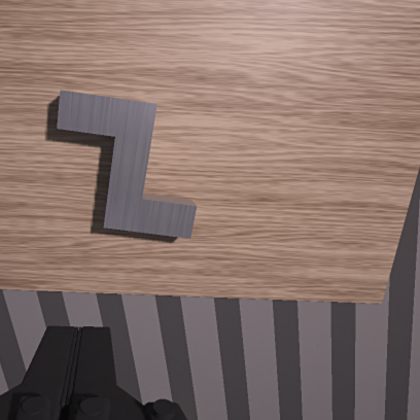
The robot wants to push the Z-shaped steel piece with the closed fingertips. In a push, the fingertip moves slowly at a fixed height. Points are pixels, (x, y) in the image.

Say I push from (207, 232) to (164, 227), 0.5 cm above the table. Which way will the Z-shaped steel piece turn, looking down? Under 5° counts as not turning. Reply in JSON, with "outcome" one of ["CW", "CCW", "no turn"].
{"outcome": "CW"}
